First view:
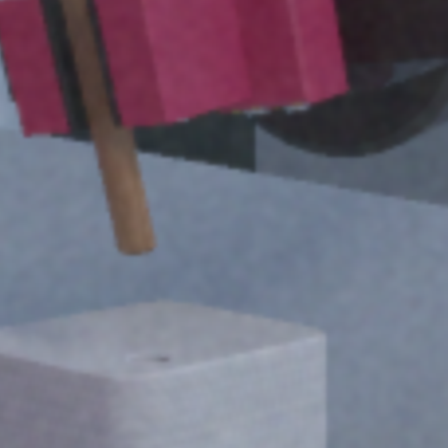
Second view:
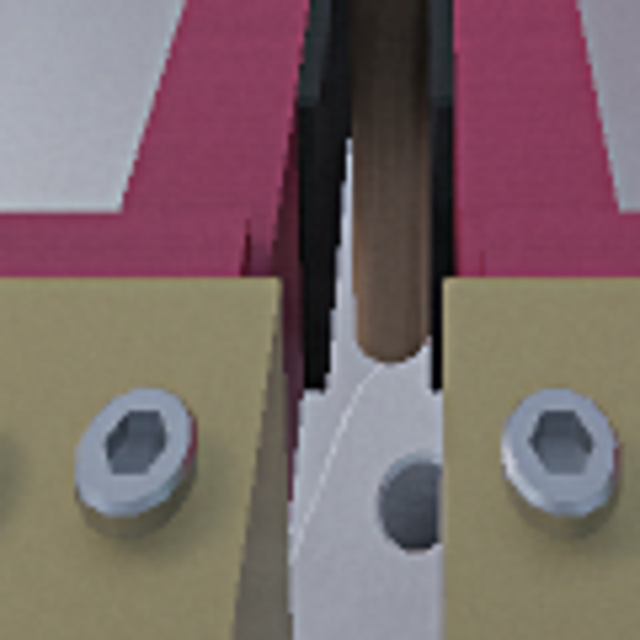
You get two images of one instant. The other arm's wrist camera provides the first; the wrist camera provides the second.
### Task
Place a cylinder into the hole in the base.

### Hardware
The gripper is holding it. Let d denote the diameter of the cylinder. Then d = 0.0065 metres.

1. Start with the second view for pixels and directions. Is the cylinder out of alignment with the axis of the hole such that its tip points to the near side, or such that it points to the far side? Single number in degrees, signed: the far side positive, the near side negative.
-1.2
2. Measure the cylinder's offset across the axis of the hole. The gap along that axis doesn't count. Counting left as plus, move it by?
0.8 mm
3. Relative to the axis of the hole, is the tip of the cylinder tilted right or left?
Left
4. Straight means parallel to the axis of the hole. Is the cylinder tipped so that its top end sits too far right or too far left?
right
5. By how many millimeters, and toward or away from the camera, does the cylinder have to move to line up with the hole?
1.0 mm toward the camera.
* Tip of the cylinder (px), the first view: (138, 252)
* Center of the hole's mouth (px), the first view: (149, 357)
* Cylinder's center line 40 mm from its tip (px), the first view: (83, 5)
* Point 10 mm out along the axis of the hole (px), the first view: (146, 300)
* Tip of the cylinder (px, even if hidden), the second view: (391, 334)
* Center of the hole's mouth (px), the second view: (418, 501)
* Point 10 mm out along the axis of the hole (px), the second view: (400, 420)
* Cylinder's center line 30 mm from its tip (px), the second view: (389, 29)
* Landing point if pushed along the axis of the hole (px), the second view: (425, 485)
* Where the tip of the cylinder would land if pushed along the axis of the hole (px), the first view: (143, 358)
